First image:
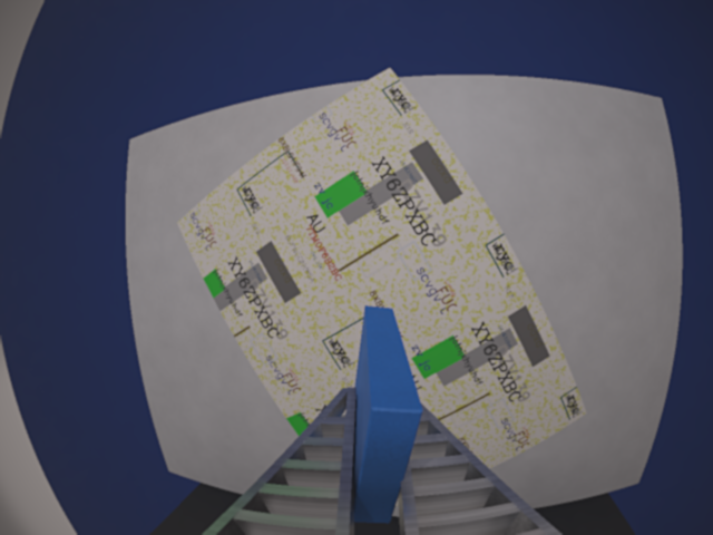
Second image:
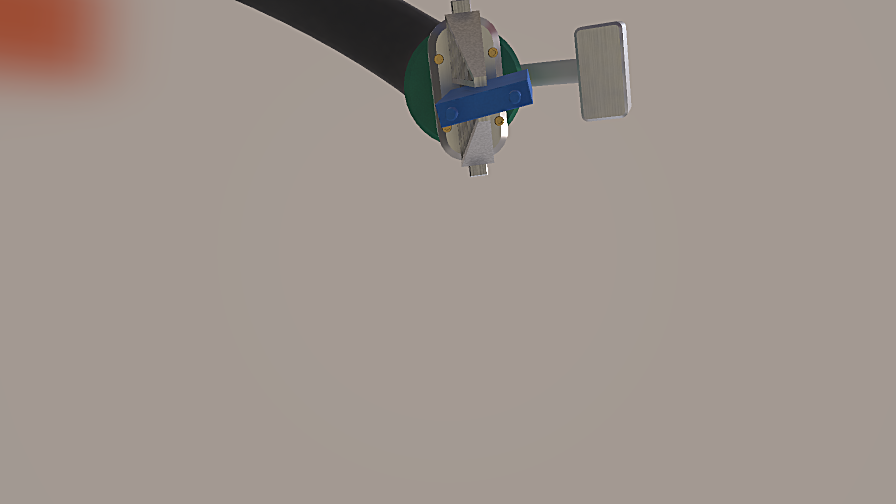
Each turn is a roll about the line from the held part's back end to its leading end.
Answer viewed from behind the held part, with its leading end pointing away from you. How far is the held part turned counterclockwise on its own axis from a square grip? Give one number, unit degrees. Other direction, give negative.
-8.7

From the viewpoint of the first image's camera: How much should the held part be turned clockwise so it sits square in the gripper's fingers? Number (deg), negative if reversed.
-8.7

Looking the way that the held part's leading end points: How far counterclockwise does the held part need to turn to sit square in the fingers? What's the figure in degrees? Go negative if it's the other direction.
8.7

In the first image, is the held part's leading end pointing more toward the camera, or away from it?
away

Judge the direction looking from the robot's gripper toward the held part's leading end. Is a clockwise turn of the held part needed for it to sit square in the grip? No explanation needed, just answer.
no
